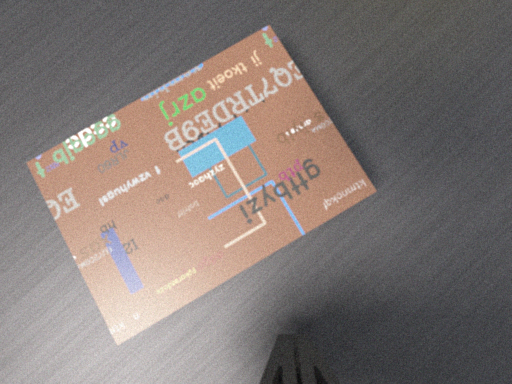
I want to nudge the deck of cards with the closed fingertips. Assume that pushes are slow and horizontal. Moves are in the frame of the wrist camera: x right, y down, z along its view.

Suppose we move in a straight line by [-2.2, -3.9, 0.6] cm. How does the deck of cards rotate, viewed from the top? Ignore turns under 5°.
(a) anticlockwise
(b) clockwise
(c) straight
c

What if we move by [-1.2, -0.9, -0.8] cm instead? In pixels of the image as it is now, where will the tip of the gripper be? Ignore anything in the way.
[257, 328]
